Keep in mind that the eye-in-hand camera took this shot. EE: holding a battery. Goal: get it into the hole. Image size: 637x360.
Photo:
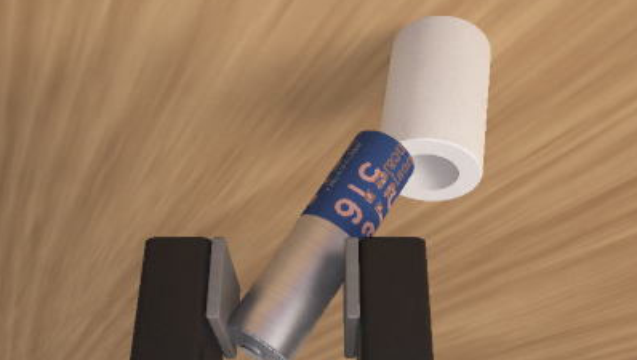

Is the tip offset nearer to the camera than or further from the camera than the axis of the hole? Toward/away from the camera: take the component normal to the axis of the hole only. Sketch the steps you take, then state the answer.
Tip at (384, 154), hole at (427, 172)
Gap along the axis ≈ 8.8 mm
Pushed straight in, it lands at (389, 120)
Its miss has a component of 47.7 px nearer to the camera
Scale that way ≈ 2.67 px/mm
Offset = 47.7 / 2.67 = 17.9 mm
Final answer: nearer
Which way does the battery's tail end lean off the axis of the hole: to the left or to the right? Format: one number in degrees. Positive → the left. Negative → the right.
22
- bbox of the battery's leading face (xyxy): [355, 128, 415, 177]
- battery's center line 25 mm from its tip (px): (324, 244)
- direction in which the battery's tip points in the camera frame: [0.50, -0.79, 0.36]
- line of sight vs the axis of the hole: 55 deg
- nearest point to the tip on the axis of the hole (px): (424, 204)
